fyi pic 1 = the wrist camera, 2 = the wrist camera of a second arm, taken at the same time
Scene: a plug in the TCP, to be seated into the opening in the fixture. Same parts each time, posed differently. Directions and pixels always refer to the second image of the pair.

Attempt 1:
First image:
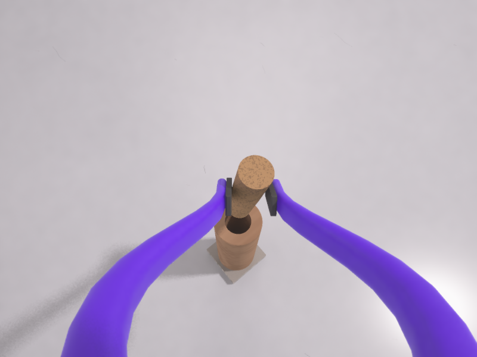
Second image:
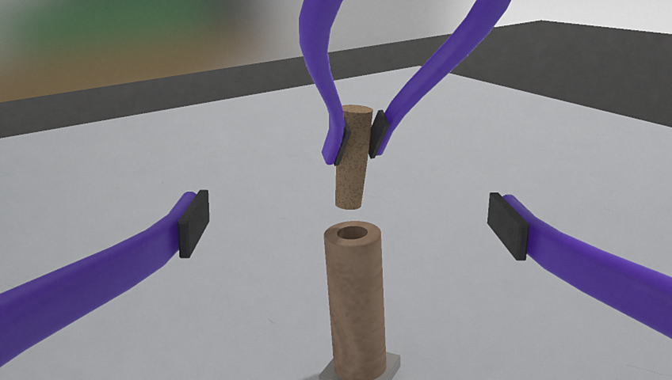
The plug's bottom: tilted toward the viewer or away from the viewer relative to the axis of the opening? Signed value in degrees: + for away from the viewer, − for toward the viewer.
-1
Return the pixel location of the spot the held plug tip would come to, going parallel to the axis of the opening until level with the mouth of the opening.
(349, 229)
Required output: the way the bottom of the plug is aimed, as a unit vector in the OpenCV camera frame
[-0.07, 0.93, 0.35]

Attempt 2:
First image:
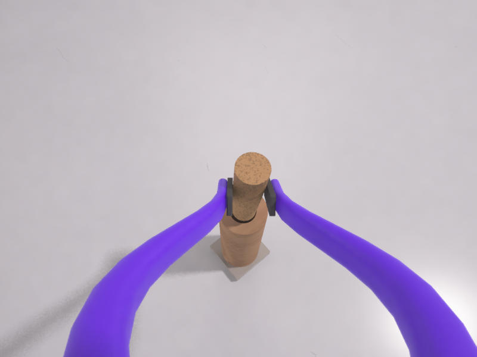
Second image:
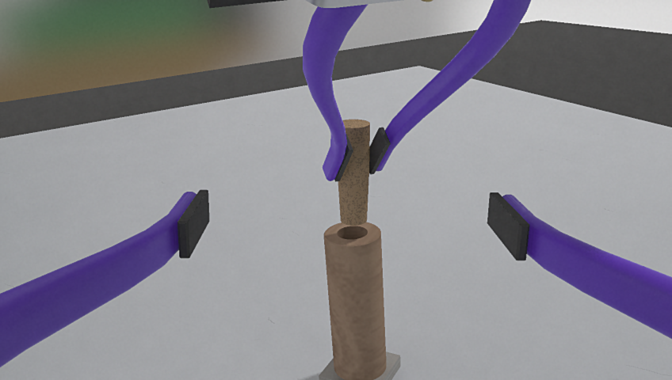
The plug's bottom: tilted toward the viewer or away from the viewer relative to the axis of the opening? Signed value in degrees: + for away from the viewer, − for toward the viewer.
-1
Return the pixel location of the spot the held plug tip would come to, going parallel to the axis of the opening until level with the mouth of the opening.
(354, 234)
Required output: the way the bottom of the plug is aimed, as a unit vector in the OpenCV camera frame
[0.02, 0.93, 0.36]
